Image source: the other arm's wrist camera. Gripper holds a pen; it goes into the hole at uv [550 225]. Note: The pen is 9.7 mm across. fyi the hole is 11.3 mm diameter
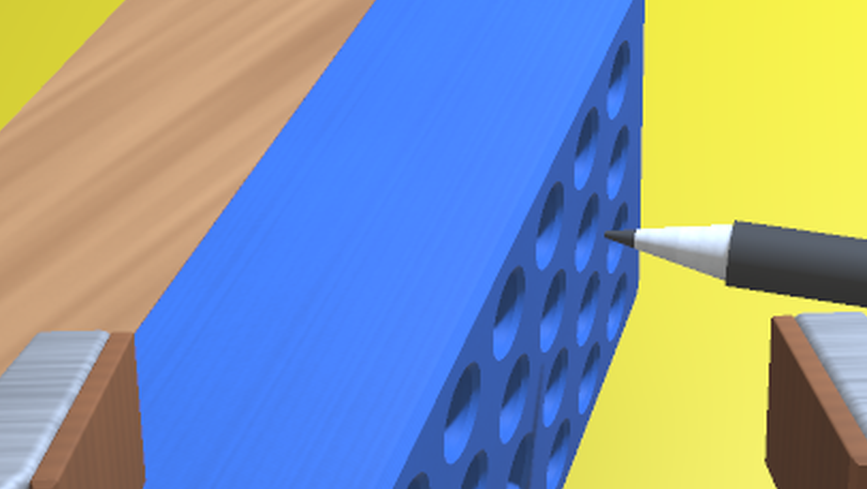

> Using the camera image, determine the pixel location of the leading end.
(605,234)

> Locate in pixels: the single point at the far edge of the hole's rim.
(559,227)

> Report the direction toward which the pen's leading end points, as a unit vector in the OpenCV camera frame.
[-0.97, -0.13, 0.22]

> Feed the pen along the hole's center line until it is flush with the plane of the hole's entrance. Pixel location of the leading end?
(561,225)

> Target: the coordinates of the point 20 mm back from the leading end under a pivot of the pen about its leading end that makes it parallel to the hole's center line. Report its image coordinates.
(738,262)

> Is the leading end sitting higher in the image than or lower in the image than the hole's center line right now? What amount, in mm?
0 mm

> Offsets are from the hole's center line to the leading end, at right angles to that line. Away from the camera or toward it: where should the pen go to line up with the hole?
Toward it

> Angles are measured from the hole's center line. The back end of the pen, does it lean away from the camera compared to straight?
Yes

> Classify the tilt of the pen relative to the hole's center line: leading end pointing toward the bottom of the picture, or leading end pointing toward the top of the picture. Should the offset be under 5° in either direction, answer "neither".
neither

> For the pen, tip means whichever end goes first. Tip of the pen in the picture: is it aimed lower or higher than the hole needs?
lower
